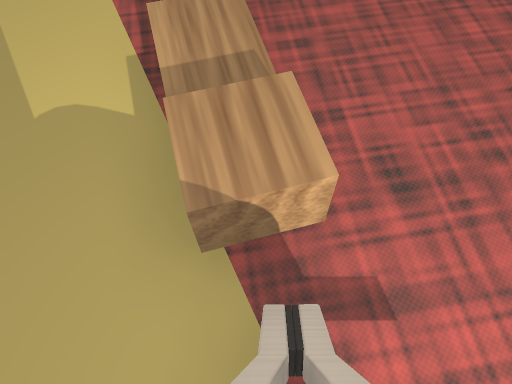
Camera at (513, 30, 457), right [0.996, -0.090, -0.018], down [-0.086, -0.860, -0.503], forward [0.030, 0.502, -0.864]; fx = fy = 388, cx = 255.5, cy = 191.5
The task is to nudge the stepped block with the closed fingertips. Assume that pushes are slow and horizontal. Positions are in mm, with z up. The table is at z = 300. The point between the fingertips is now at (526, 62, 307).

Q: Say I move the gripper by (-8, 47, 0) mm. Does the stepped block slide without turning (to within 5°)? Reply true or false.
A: true

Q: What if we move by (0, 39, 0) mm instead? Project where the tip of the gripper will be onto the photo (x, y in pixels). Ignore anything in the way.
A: (278, 224)

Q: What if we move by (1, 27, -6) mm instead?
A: (283, 256)

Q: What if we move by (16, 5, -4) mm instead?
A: (328, 302)
